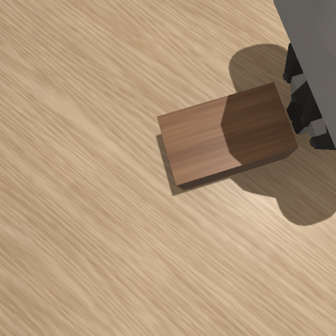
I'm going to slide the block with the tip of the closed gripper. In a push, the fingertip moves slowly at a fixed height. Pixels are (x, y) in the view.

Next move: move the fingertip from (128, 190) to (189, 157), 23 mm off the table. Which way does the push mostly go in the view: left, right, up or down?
right

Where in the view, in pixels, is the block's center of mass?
(226, 139)

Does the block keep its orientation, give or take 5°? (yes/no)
yes
